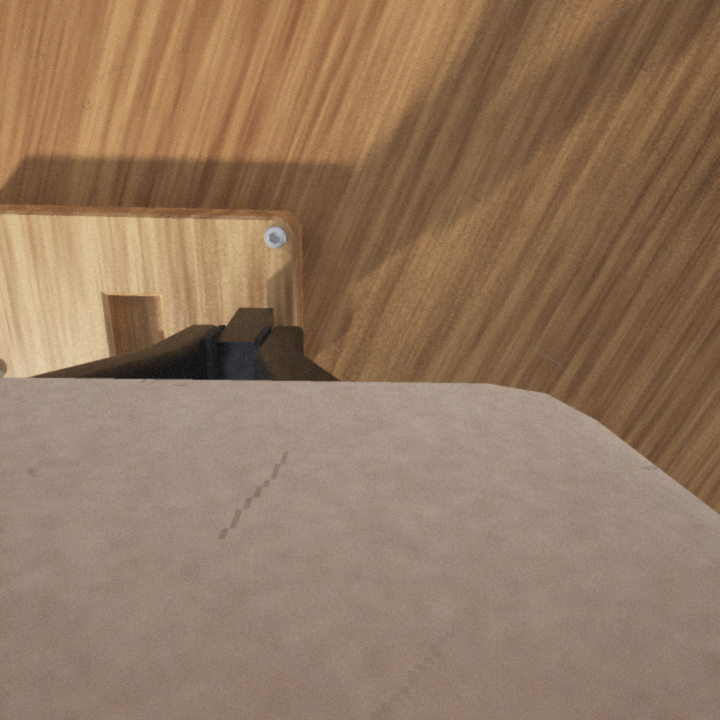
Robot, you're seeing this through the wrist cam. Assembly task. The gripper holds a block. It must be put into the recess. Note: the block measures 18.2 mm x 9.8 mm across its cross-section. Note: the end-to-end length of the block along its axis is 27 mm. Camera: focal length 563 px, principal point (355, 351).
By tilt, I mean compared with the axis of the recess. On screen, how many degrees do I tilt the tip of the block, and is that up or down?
2°, down

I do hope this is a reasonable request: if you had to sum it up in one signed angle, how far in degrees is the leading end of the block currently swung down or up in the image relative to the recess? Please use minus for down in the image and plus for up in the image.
+2°

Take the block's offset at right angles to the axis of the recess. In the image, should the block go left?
Yes

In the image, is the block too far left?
No

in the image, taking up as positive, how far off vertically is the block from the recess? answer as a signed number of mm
+1.9 mm

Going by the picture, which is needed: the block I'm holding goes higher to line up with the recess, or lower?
lower

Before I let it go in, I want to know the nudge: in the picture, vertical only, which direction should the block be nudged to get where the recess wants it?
Down
